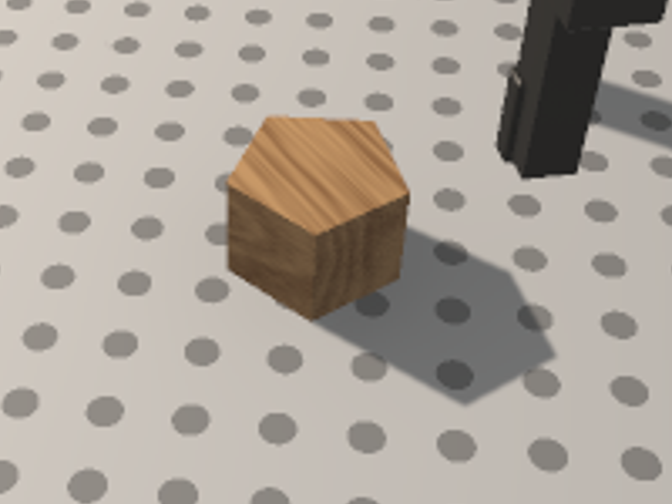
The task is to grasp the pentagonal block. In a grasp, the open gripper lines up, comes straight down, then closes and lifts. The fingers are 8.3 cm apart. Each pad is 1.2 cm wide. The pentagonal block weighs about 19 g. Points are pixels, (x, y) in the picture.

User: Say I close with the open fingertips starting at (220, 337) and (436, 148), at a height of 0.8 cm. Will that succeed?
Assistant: Yes
